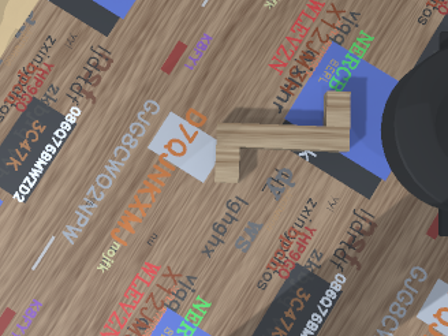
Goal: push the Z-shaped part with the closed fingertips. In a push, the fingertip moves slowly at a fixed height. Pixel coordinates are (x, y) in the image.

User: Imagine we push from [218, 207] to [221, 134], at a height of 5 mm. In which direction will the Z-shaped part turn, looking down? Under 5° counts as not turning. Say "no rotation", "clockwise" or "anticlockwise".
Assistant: clockwise
